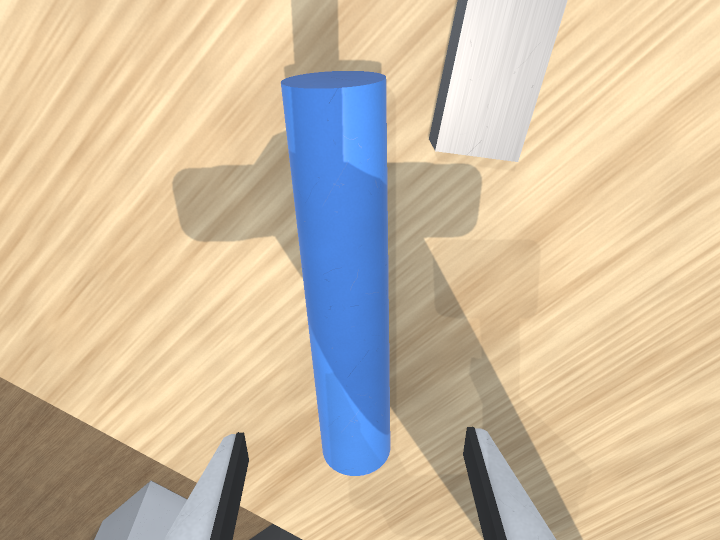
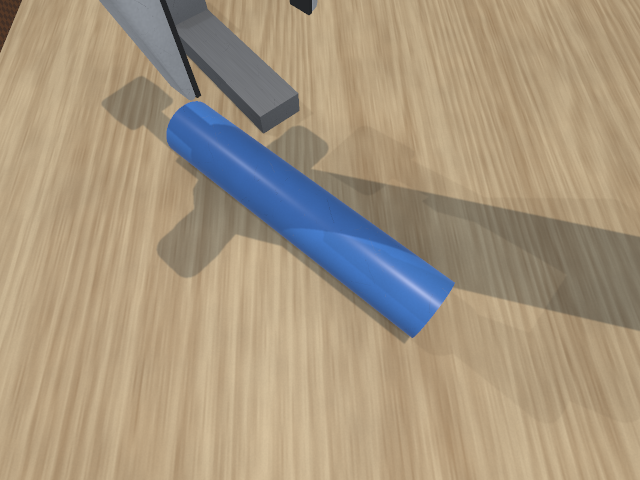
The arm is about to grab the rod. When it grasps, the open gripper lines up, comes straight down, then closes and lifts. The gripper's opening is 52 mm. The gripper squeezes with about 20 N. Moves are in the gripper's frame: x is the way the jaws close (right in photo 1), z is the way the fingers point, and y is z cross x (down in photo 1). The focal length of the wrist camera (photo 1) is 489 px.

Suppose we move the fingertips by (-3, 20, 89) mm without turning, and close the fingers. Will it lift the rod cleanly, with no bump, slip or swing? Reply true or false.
true
